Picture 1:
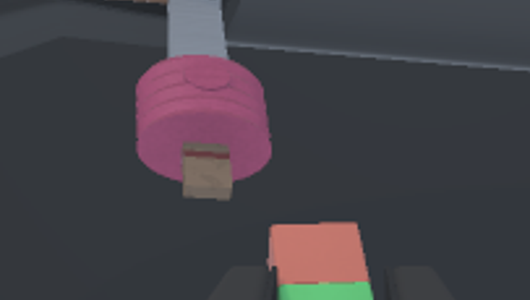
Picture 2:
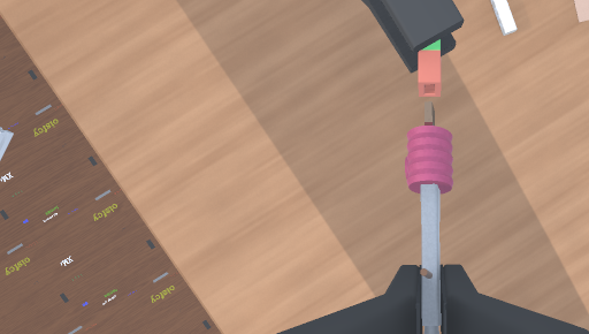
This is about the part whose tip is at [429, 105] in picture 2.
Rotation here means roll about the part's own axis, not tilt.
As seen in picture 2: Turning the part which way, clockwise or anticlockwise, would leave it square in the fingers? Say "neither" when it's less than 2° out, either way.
Clockwise
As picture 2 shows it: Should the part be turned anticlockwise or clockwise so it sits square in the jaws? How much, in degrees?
Clockwise, 6°
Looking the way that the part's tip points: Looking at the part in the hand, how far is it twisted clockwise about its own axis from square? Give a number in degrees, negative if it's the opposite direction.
-6
